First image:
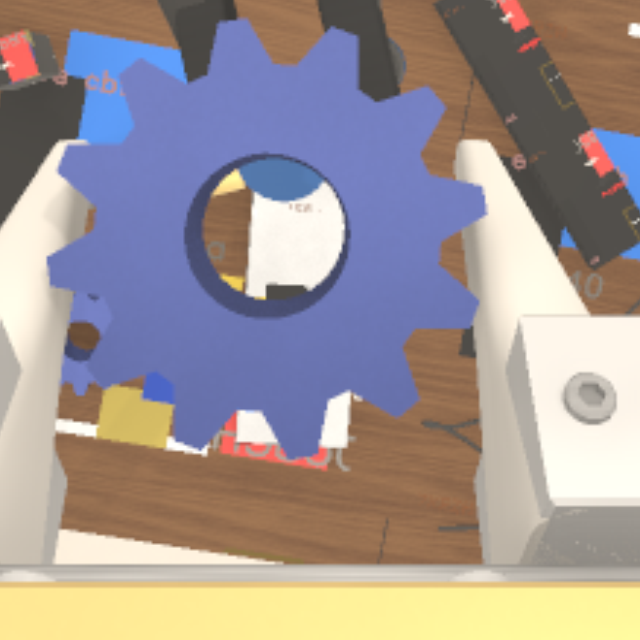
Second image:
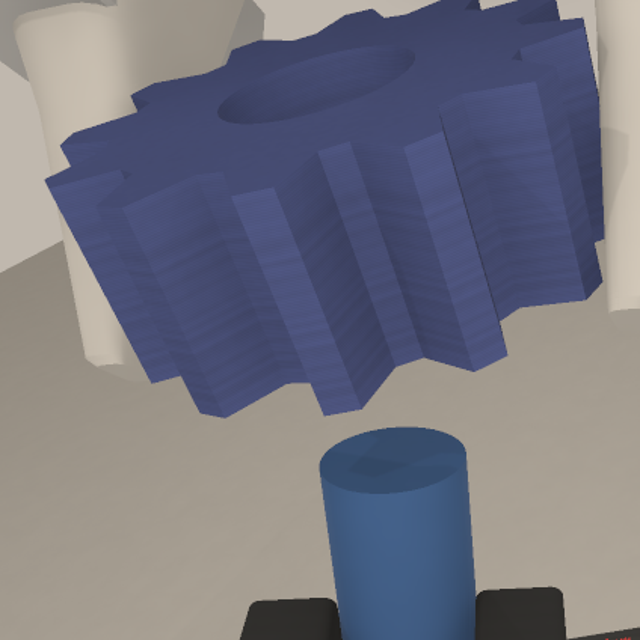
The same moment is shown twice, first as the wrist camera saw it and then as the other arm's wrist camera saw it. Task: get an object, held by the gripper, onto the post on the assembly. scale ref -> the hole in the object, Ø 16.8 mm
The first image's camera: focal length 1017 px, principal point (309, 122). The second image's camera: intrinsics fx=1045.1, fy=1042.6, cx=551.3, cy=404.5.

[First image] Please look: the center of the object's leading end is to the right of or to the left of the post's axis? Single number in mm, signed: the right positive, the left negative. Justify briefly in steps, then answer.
Leading end at (273, 229), post at (282, 152)
Gap along the axis ≈ 15.8 mm
Pushed straight on, it lands at (295, 200)
Its miss has a component of 12.9 px to the right
Scale that way ≈ 7.38 px/mm
Offset = 12.9 / 7.38 = 1.7 mm
Final answer: +1.7
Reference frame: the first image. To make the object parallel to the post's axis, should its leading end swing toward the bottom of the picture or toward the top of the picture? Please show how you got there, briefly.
Leading end at (273, 229)
10 mm back along its center line: (270, 232)
If it were straight, that would be at (256, 251)
The difference has a component of 18.7 px toward the top of the picture
At about 8.87 px/mm, that's 18.7 / 8.87 = 2.1 mm
Its back end leans asin(2.1 / 10) = 12° that way, so its leading end points toward the bottom of the picture
Final answer: Up
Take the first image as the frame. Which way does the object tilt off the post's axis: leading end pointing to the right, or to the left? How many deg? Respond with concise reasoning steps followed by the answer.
Leading end at (273, 229)
10 mm back along its center line: (270, 232)
If it were straight, that would be at (256, 251)
The difference has a component of 13.4 px to the right
At about 9.0 px/mm, that's 13.4 / 9.0 = 1.5 mm
Its back end leans asin(1.5 / 10) = 9° that way, so its leading end points to the left
Final answer: 9 degrees left
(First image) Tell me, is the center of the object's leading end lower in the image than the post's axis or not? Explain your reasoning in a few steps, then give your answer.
Leading end at (273, 229), post at (282, 152)
Gap along the axis ≈ 15.8 mm
Pushed straight on, it lands at (295, 200)
Its miss has a component of 47.3 px toward the bottom of the picture
Scale that way ≈ 7.31 px/mm
Offset = 47.3 / 7.31 = 6.5 mm
Final answer: Yes
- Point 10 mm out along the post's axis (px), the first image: (268, 166)
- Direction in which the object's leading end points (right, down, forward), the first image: [0.00, 0.07, 1.00]
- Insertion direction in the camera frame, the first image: [0.15, -0.14, 0.98]
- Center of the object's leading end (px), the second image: (383, 272)
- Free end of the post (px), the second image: (393, 458)
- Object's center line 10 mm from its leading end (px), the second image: (348, 171)
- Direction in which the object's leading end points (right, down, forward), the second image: [0.22, 0.80, 0.56]
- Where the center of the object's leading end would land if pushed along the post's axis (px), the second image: (398, 427)
